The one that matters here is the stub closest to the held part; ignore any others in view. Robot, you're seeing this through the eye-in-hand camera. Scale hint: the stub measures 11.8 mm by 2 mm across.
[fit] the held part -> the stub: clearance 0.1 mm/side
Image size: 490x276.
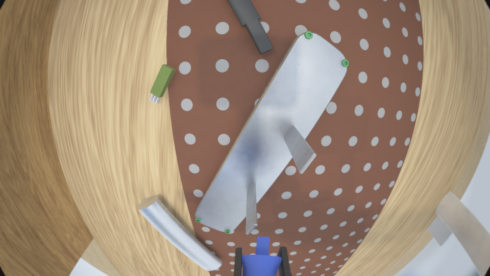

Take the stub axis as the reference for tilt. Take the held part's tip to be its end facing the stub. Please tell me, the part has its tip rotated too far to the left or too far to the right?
Too far to the right.
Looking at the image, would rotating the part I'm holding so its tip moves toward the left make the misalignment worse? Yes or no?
No
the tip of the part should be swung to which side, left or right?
left
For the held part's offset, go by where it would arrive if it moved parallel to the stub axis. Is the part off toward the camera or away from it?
away
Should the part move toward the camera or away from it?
toward
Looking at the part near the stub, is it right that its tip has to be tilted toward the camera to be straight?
No
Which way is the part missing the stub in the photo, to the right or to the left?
It's missing it to the right.
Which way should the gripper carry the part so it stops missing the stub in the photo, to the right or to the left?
It should carry it to the left.
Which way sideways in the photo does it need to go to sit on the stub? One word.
left
